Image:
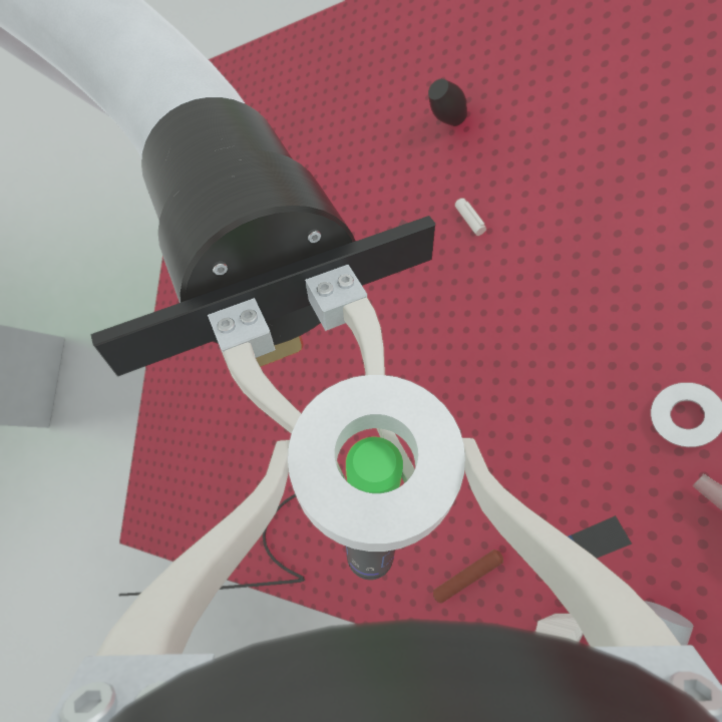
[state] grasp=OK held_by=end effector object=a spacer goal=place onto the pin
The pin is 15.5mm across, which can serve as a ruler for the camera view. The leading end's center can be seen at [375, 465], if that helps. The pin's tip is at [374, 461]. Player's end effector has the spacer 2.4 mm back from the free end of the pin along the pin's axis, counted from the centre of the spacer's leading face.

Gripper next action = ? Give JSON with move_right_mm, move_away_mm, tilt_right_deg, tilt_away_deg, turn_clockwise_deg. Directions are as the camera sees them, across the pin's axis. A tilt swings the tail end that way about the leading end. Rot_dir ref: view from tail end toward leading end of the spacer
{"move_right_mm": -0.4, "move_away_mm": 1.9, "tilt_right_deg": 0, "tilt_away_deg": 0, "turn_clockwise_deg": 0}
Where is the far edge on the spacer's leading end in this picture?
[379, 391]
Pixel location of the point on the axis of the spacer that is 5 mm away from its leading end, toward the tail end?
[376, 458]
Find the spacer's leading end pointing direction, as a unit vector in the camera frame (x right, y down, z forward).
[0.00, 0.51, 0.86]
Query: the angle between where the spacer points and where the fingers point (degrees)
49
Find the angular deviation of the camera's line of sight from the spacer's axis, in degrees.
19
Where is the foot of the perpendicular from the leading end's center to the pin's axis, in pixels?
[374, 457]
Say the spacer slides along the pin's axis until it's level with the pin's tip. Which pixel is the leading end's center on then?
[375, 468]
